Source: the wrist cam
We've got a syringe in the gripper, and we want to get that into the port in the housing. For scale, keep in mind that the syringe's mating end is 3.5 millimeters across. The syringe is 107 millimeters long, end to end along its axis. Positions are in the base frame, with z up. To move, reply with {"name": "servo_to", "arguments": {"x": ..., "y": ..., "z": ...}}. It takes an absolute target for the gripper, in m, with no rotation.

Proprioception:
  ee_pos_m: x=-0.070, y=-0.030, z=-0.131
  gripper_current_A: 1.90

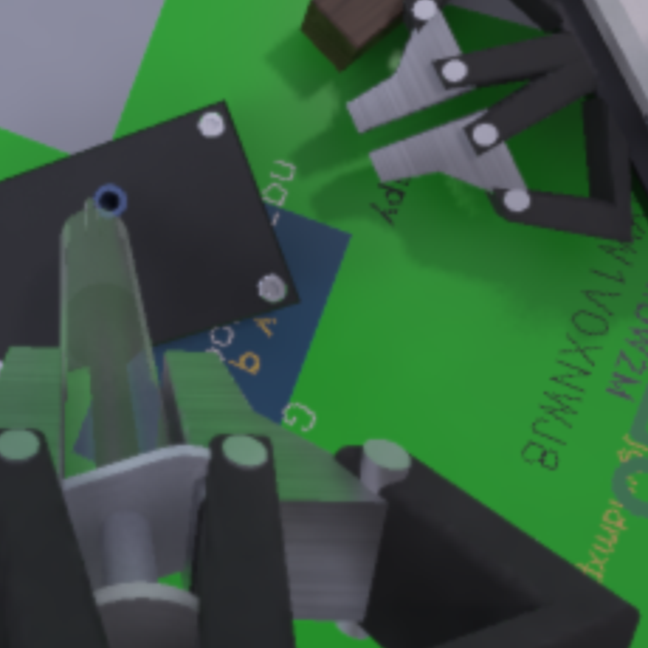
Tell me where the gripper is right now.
x=-0.070, y=-0.030, z=-0.131

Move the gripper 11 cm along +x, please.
{"name": "servo_to", "arguments": {"x": 0.040, "y": -0.030, "z": -0.131}}
